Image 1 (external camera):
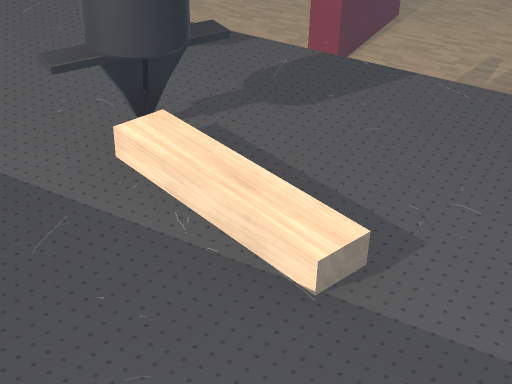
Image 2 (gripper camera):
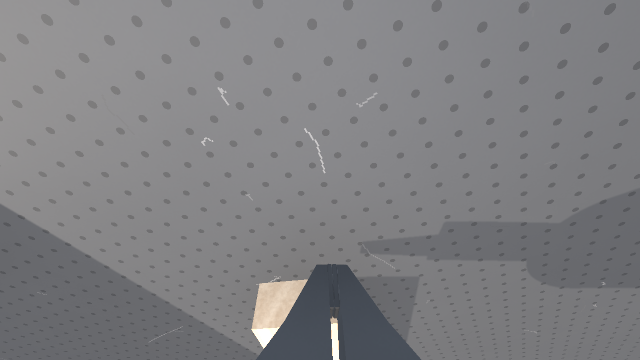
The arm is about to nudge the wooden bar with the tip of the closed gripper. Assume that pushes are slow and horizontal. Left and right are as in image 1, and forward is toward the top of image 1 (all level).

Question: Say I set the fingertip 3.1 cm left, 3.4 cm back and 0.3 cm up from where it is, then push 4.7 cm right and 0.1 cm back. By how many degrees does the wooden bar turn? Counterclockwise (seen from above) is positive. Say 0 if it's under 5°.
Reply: -10
